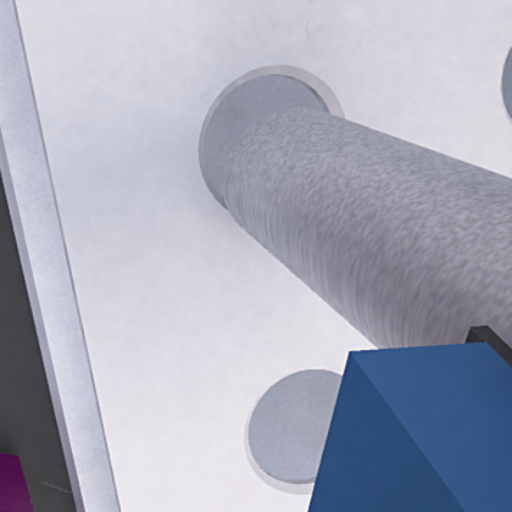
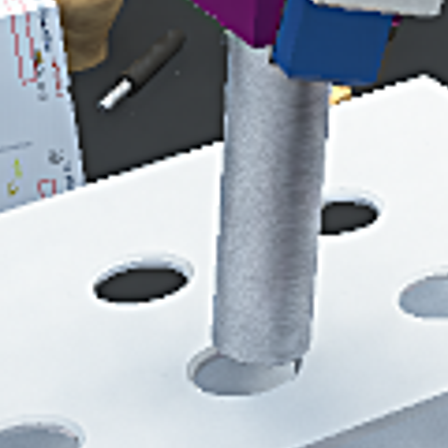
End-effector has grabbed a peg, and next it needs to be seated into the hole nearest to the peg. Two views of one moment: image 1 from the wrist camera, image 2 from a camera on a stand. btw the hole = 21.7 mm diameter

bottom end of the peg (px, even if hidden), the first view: [286, 174]
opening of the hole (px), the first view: [273, 145]
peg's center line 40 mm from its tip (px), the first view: [435, 262]
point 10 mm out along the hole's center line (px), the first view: [304, 147]
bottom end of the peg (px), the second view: [260, 344]
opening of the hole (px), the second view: [243, 365]
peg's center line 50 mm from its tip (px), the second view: [276, 128]
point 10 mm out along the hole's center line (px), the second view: [238, 324]
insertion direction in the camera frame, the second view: [0.10, 0.89, 0.45]
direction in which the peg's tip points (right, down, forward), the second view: [-0.07, 0.88, 0.46]
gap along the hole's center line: 4 mm
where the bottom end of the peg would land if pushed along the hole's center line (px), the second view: [262, 359]
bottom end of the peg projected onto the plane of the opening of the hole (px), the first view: [276, 172]

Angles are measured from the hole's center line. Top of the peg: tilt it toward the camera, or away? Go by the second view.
Away

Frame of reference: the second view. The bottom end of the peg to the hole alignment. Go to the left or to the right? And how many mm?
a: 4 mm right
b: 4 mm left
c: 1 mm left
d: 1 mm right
b

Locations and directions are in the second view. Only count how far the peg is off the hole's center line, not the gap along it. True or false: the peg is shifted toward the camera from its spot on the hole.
False

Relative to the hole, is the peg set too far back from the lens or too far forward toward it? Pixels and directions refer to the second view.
Too far back from the lens, 2 mm.
